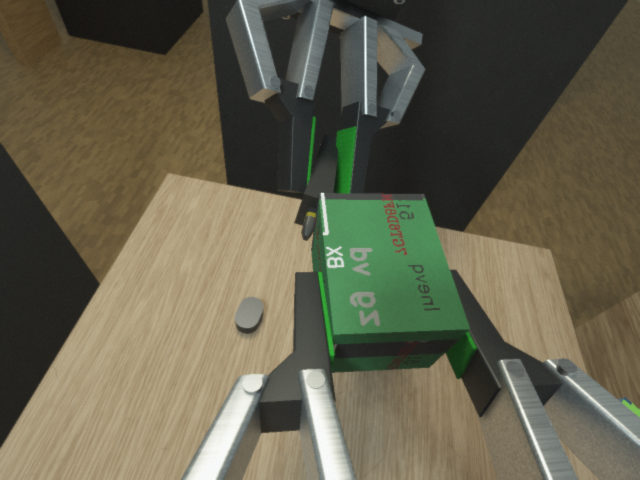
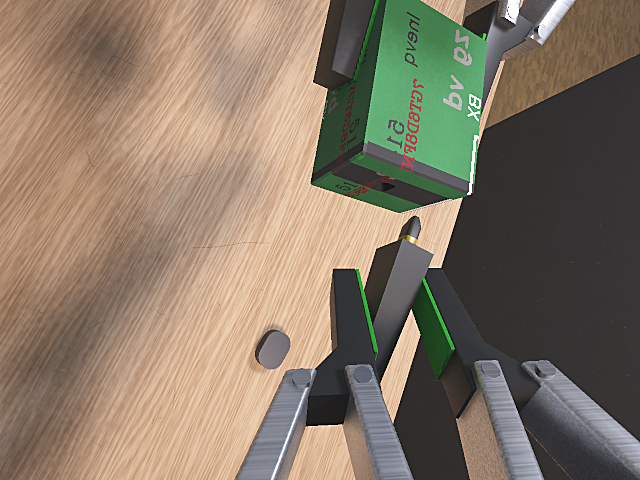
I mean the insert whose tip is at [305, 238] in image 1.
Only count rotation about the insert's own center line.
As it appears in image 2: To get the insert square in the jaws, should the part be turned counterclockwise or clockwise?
counterclockwise
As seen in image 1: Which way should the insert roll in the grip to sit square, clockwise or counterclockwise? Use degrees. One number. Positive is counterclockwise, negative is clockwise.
-11.5
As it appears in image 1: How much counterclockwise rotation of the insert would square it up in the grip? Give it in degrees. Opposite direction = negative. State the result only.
-11.5
